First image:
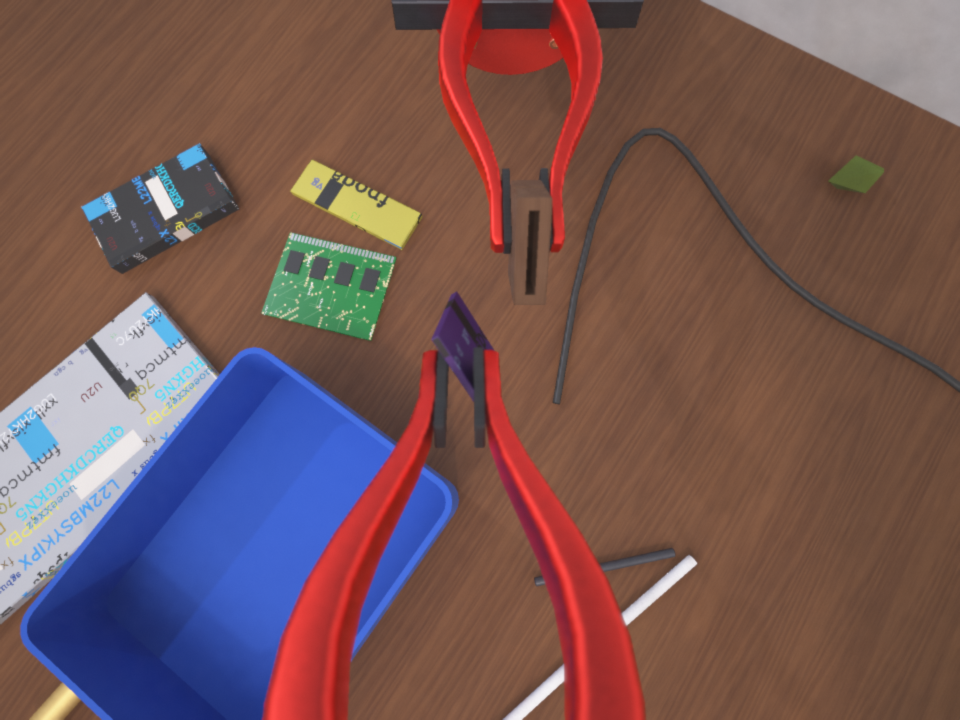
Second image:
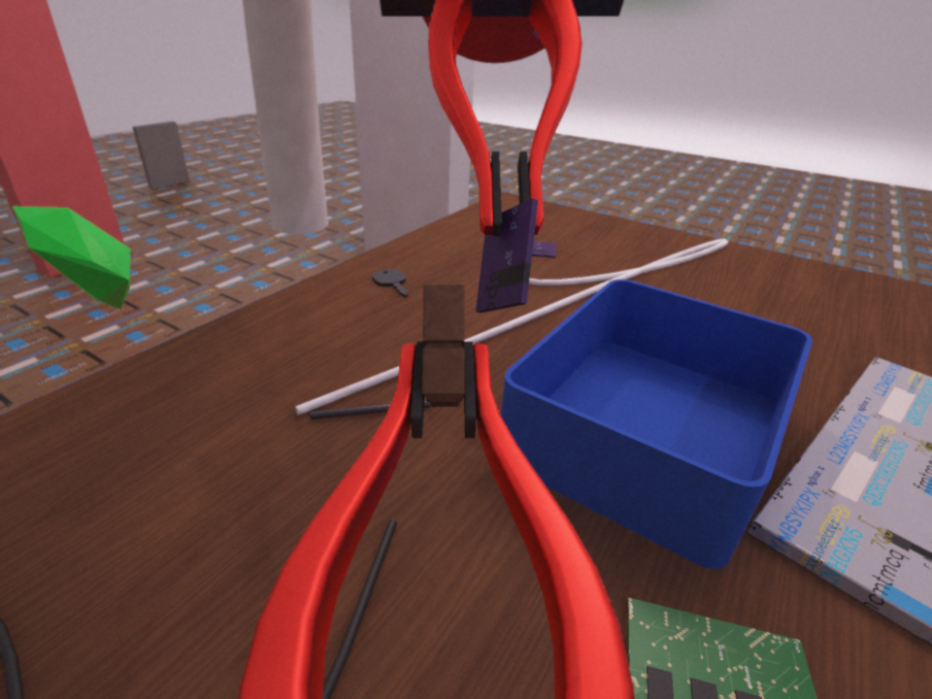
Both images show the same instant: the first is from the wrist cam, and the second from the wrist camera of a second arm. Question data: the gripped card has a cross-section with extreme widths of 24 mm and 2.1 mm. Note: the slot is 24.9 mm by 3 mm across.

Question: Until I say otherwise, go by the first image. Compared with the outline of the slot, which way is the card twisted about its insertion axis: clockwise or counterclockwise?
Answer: It's twisted counterclockwise.
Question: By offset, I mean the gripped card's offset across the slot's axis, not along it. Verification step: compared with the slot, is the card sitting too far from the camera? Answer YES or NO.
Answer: YES
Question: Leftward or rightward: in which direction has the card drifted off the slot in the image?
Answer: Leftward
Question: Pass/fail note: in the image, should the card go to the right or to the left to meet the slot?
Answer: To the right
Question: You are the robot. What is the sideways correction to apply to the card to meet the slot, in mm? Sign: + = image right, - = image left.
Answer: +19.6 mm
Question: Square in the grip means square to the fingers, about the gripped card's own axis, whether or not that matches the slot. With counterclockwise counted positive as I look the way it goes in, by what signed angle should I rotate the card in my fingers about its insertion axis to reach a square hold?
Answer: -31°
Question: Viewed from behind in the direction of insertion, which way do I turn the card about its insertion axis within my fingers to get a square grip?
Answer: Clockwise
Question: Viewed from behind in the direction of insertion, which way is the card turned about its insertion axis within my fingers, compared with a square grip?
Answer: Anticlockwise
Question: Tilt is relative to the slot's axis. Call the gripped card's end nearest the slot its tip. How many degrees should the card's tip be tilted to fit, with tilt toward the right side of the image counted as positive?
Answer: -7°
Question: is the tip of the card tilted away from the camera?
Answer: yes
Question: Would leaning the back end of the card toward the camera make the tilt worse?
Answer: Yes
